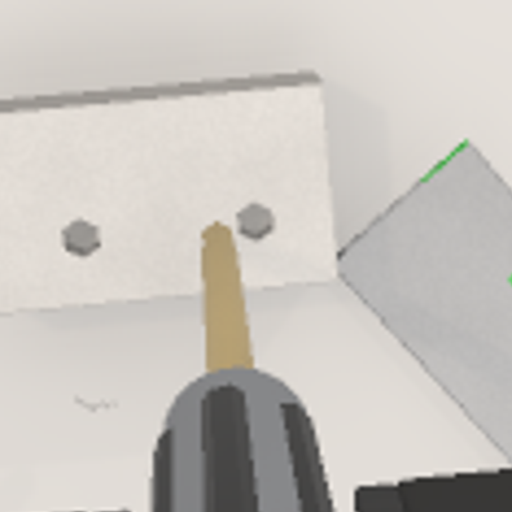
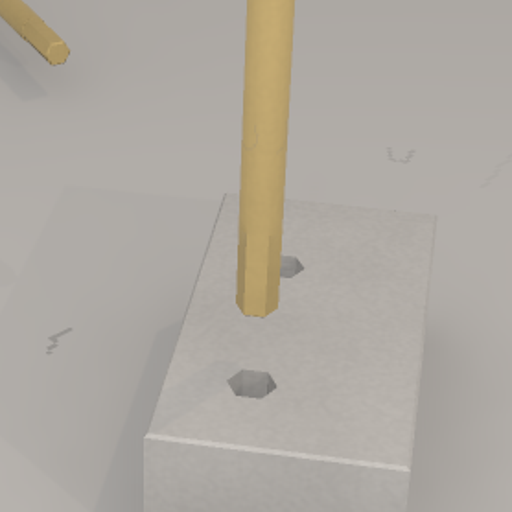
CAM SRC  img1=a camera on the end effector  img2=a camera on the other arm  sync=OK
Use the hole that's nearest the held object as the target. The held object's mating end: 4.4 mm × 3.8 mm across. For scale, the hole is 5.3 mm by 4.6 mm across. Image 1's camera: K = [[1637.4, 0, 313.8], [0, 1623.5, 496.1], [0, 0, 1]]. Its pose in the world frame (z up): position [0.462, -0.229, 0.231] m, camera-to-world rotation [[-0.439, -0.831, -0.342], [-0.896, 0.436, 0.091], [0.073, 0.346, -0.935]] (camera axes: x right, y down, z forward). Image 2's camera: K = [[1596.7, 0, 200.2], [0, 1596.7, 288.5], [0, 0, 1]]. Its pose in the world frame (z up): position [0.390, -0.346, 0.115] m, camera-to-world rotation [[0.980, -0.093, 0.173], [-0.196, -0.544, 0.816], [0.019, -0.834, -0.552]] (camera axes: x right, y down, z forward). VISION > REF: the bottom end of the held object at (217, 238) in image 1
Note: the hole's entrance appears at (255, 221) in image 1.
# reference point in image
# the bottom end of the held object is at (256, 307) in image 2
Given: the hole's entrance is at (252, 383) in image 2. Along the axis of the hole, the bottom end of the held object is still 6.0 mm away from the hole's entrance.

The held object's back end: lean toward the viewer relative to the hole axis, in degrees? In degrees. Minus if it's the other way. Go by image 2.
0
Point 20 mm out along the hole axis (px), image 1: (261, 252)
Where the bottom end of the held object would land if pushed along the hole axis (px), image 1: (216, 229)
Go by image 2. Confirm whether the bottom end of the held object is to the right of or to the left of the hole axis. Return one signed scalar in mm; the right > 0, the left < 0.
0
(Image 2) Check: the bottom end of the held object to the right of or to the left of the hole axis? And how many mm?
0 mm
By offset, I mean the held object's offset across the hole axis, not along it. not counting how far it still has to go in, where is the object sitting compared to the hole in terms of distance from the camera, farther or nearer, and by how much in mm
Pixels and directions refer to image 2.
farther, 5 mm
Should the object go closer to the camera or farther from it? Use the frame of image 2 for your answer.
Closer
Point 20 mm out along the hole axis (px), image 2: (259, 217)
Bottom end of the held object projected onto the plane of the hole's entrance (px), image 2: (254, 354)
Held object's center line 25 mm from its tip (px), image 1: (221, 281)
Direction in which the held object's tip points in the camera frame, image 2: [-0.02, 0.83, 0.55]
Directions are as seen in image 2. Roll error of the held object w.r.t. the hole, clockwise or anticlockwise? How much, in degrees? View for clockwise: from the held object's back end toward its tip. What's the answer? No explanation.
0°
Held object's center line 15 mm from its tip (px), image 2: (262, 181)
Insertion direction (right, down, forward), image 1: [-0.07, -0.35, 0.94]
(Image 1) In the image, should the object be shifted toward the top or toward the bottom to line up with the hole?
Toward the top
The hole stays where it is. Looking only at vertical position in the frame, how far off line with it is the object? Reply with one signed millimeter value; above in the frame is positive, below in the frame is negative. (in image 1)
-1 mm
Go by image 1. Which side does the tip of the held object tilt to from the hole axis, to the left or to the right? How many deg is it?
0°
